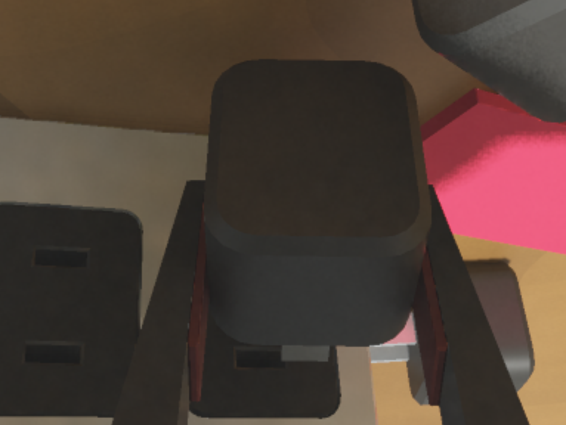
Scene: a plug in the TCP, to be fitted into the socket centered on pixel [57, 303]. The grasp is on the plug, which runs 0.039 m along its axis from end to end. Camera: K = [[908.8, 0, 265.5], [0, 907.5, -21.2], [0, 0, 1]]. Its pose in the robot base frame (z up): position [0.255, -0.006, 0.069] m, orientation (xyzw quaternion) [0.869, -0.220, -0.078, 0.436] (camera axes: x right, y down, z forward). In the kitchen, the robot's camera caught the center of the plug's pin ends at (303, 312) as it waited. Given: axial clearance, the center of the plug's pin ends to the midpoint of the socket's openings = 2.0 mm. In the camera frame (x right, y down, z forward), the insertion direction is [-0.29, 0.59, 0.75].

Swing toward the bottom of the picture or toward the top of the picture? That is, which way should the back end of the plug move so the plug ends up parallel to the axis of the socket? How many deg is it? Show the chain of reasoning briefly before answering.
Tip at (303, 312)
30 mm back along its center line: (312, 189)
If it were straight, that would be at (386, 231)
The difference has a component of 38.6 px toward the top of the picture
At about 7.97 px/mm, that's 38.6 / 7.97 = 4.8 mm
Its back end leans asin(4.8 / 30) = 9° that way, so its tip points toward the bottom of the picture
Final answer: down, 9°
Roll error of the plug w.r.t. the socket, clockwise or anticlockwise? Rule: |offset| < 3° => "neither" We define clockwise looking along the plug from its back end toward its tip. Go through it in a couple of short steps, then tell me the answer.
Across its tip, its midline runs from (281, 312) to (326, 313)
Matched to the socket, that would run from (281, 314) to (325, 311)
So it's rolled about 6° clockwise
Final answer: clockwise
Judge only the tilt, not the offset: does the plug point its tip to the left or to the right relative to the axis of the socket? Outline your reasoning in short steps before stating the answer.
Tip at (303, 312)
30 mm back along its center line: (312, 189)
If it were straight, that would be at (386, 231)
The difference has a component of 67.2 px to the left
At about 7.99 px/mm, that's 67.2 / 7.99 = 8.4 mm
Its back end leans asin(8.4 / 30) = 16° that way, so its tip points to the right
Final answer: right
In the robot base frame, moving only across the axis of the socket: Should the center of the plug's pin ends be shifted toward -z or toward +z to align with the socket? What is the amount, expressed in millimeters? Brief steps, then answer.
Move to the right ≈ -34.1 mm, along [0.72, -0.69, 0.06]
Move toward the bottom of the picture ≈ 1.4 mm, along [-0.04, 0.04, 1.00]
z: -34.1 × 0.06 + 1.4 × 1.0 = -0.6 mm
Final answer: -z, 0.6 mm
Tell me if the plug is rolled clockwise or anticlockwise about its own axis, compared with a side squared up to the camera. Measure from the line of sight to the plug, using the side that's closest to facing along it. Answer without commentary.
anticlockwise
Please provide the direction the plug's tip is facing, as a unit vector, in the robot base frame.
[-0.46, -0.87, 0.18]
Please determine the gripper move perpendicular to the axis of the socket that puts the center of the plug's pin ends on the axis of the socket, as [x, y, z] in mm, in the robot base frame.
[-24.6, 23.6, -0.6]
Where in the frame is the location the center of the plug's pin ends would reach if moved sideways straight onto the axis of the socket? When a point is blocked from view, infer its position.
(59, 298)
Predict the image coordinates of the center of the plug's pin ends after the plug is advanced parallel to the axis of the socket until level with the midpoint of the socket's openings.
(299, 317)
